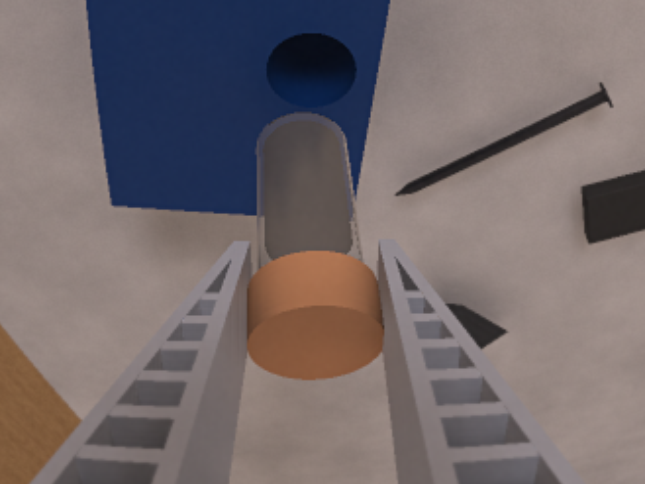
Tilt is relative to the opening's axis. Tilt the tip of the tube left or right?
Right
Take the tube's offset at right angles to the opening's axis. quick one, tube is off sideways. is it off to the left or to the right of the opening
to the left
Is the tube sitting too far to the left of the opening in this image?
Yes
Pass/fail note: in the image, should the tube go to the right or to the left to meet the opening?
To the right
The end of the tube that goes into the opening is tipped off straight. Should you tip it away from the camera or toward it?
away
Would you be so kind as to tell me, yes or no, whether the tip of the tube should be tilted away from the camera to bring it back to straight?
Yes
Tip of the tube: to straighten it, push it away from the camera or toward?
Away
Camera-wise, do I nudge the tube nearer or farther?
nearer
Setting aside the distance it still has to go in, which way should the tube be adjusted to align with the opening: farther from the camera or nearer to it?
Nearer
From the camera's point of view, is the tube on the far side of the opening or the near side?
The far side
